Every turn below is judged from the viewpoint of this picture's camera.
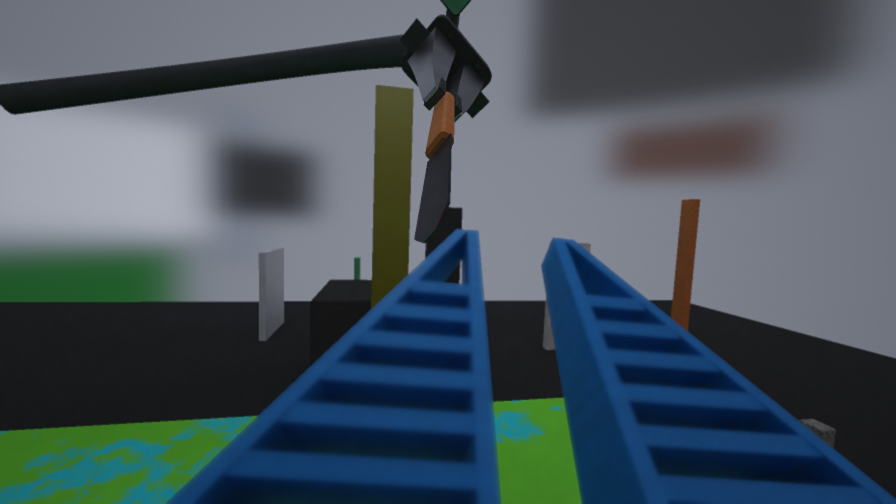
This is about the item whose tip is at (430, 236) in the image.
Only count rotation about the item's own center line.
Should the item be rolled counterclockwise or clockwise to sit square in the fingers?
clockwise
